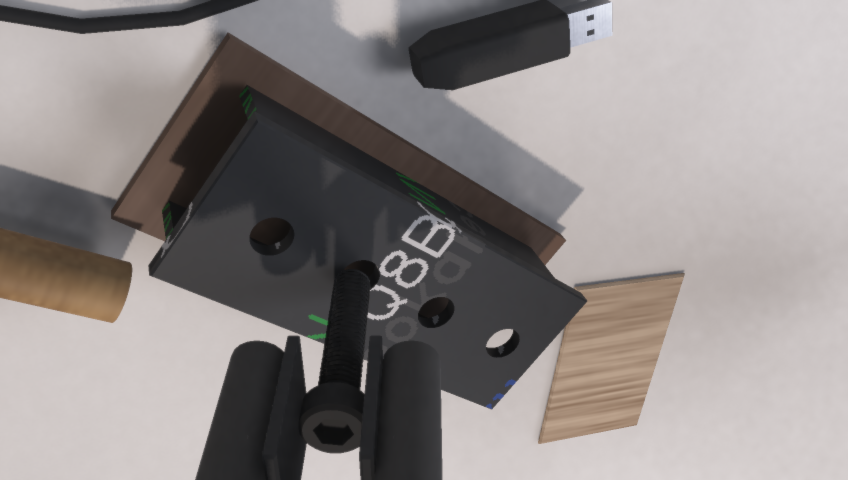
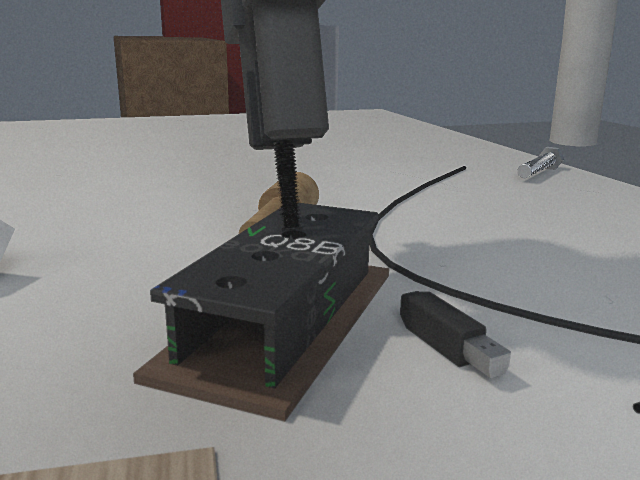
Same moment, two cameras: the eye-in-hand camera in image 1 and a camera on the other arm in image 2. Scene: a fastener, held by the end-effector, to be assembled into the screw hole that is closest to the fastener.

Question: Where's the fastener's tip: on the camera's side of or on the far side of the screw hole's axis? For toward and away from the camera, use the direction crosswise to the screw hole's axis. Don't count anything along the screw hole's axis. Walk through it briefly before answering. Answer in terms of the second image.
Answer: The second image: tip at (292, 229), screw hole at (293, 234)
The first image: tip at (352, 282), screw hole at (360, 277)
Let g be the gap along the axis, d the offset away from the second image's camera, and s the offset to the right in the second image
s ≈ -0.5 mm
In the second image it looks 1.9 mm out along the axis: 0.94 g + 0.33 d = 1.9
In the first image it looks -1.9 mm across the axis (right is positive): -0.84 d + 0.54 s = -1.9
Solving: g = 1.3 mm, d = 1.9 mm
Final answer: Far side
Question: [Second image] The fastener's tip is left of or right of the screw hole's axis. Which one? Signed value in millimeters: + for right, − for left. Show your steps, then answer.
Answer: Tip at (292, 229), screw hole at (293, 234)
Gap along the axis ≈ 1.3 mm
Pushed straight in, it lands at (292, 232)
Its miss has a component of 1.5 px left
Scale that way ≈ 2.79 px/mm
Offset = 1.5 / 2.79 = 0.5 mm
Final answer: -0.5
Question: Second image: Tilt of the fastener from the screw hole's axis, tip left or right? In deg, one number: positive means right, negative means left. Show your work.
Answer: Tip at (292, 229)
30 mm back along its center line: (284, 146)
If it were straight, that would be at (291, 146)
The difference has a component of 8.1 px left
At about 2.86 px/mm, that's 8.1 / 2.86 = 2.8 mm
Its back end leans asin(2.8 / 30) = 5° that way, so its tip points right
Final answer: 5
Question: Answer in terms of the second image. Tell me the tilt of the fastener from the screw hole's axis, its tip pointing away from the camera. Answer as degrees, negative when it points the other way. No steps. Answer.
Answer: -18
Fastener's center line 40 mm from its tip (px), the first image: (334, 421)
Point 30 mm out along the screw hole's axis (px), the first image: (401, 367)
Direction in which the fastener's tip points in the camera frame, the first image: [0.00, -0.56, 0.83]
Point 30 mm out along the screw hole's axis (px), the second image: (293, 151)
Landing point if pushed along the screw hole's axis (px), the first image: (350, 279)
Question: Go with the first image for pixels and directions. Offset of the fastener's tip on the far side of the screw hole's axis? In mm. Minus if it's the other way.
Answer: -0.6
